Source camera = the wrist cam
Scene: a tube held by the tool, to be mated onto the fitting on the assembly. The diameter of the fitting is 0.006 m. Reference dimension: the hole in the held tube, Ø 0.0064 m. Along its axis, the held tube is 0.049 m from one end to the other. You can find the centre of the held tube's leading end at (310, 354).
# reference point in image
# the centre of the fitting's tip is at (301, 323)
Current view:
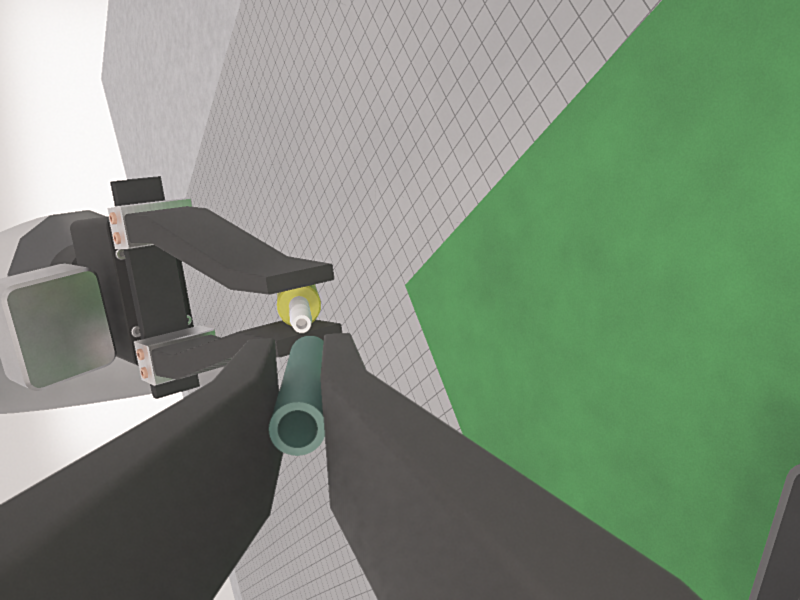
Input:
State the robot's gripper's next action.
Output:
Swing the tube's back end 5° to the right, pivoting on its leading end. Shift the tube 1.2 mm to the left and 2.6 mm toward the top of the picture. Then guide it straight on.
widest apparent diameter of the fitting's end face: 18 px
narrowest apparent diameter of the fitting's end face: 17 px
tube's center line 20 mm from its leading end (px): (306, 378)
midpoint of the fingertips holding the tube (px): (303, 394)
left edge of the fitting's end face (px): (292, 324)
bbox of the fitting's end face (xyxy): [292, 315, 310, 332]
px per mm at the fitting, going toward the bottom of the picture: 3.7
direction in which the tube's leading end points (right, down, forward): [-0.11, -0.16, 0.98]
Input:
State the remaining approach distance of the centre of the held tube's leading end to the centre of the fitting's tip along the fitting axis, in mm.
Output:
Can't tell exactly from nearly end-on: probably 16 to 35 mm. A look from the side would settle it.
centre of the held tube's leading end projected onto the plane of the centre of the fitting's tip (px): (306, 333)
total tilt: 5°
